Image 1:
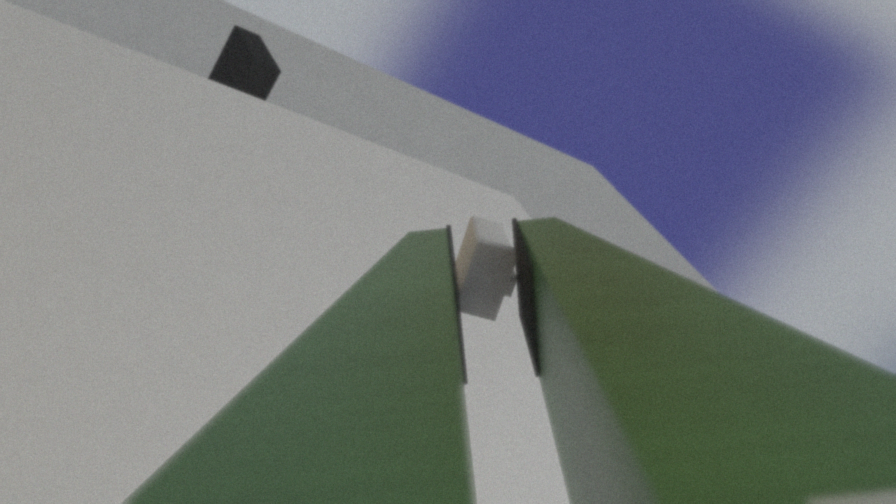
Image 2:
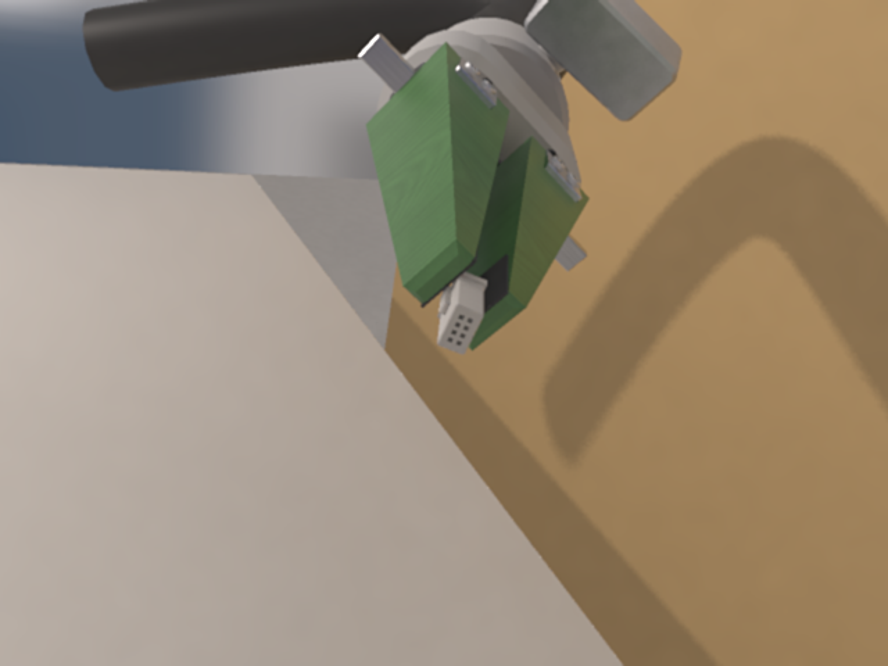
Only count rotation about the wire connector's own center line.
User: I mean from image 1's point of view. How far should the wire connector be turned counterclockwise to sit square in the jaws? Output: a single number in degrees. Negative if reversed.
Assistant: +23
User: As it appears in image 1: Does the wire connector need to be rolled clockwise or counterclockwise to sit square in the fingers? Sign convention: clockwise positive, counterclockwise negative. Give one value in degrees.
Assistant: -23
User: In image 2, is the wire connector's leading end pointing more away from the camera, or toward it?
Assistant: Toward
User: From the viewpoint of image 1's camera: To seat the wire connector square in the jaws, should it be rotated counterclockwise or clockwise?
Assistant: Counterclockwise
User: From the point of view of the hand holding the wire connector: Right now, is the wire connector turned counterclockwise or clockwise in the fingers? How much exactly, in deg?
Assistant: Clockwise, 23 deg
